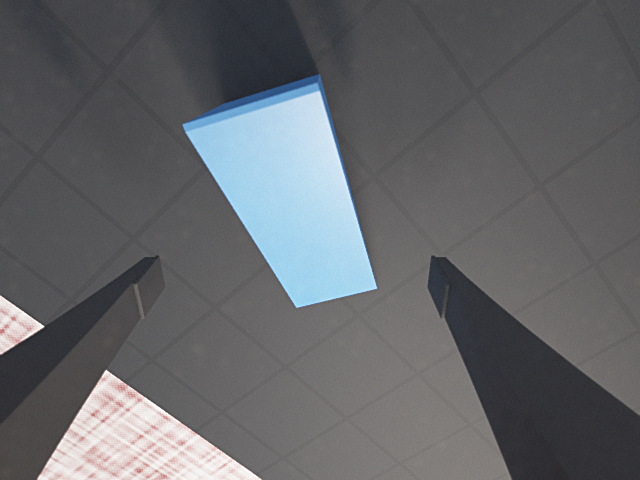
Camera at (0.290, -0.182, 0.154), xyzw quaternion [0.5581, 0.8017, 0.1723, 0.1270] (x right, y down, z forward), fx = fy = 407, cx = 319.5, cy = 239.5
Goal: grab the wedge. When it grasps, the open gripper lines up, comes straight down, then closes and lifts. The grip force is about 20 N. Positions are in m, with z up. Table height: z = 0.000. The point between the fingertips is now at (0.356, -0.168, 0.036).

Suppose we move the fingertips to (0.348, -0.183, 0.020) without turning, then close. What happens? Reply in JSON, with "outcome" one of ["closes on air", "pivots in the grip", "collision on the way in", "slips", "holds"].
{"outcome": "holds"}

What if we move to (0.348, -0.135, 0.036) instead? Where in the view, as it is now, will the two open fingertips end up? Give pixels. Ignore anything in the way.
(264, 282) and (528, 282)

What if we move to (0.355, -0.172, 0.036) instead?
(149, 266) and (417, 266)
